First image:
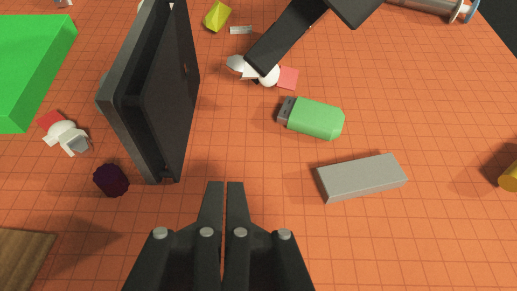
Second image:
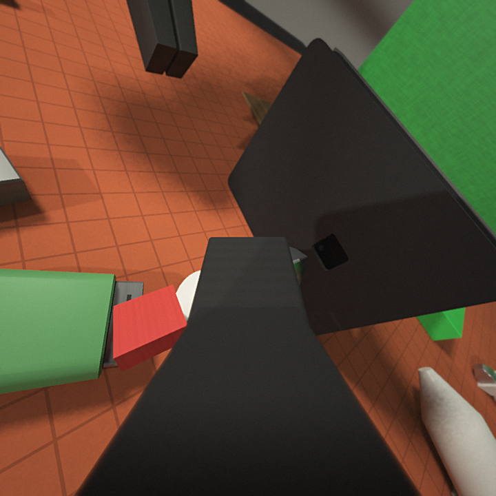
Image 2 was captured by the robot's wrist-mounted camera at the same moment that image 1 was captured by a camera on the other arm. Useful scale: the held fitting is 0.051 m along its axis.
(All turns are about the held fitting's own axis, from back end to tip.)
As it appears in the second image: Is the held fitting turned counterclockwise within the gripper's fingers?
yes

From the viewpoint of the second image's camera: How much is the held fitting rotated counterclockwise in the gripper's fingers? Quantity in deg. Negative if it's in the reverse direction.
6
